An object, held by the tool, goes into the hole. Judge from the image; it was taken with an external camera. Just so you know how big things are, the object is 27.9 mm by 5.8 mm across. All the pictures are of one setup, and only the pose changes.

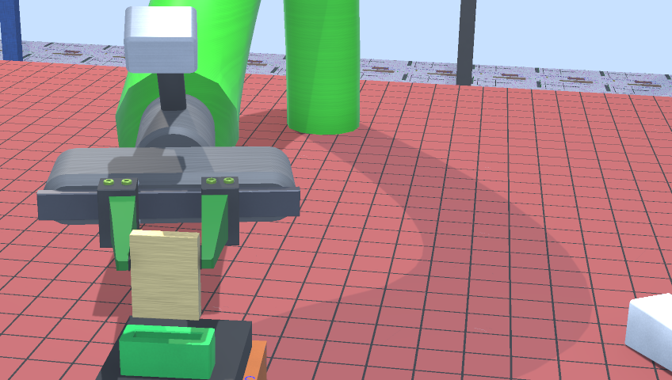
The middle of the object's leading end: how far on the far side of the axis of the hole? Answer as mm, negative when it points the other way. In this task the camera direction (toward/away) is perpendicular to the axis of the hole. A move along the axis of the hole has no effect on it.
0.1

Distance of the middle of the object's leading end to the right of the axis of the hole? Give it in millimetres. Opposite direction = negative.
0.0
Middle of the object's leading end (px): (167, 316)

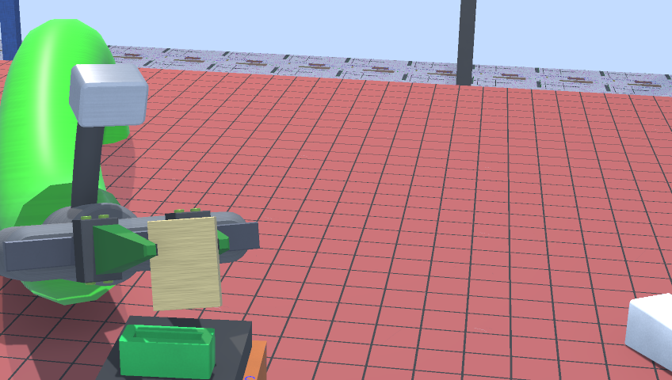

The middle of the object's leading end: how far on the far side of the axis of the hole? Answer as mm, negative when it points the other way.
-4.9

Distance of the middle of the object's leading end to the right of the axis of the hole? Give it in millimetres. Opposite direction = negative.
8.8
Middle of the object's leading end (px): (188, 308)

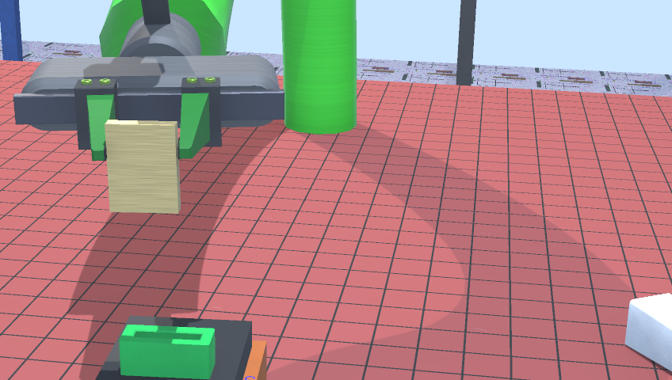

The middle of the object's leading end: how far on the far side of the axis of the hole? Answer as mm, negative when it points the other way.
2.6

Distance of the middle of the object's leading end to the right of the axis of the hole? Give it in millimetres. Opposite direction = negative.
-7.3
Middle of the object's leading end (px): (145, 210)
